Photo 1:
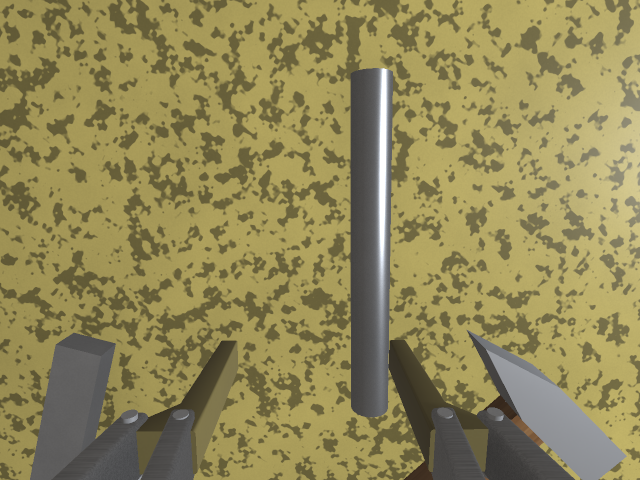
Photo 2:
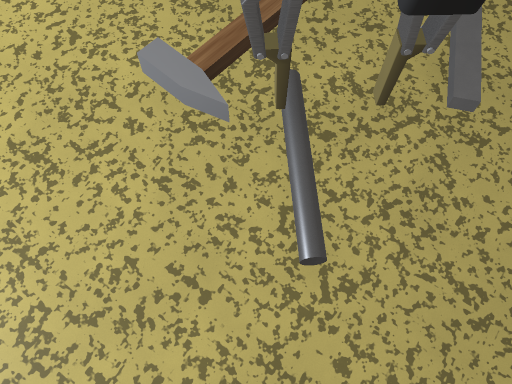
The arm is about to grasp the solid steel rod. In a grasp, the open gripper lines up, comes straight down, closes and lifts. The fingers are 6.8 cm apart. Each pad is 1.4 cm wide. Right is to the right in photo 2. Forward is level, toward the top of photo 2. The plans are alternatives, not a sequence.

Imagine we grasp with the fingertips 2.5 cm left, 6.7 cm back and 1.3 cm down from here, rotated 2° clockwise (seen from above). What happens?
It's held firmly, and lifts cleanly.

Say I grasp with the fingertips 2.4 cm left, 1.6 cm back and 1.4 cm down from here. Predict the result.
It's held firmly, and lifts cleanly.

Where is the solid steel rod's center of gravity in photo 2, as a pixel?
(299, 159)

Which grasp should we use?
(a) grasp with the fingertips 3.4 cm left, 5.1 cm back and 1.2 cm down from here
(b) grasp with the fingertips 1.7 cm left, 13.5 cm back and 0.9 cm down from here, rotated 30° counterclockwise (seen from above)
(a)

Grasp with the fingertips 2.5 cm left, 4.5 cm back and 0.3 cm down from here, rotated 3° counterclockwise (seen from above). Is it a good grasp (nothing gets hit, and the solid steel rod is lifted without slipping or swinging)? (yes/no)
no

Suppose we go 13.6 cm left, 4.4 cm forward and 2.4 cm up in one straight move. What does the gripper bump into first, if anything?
Nothing
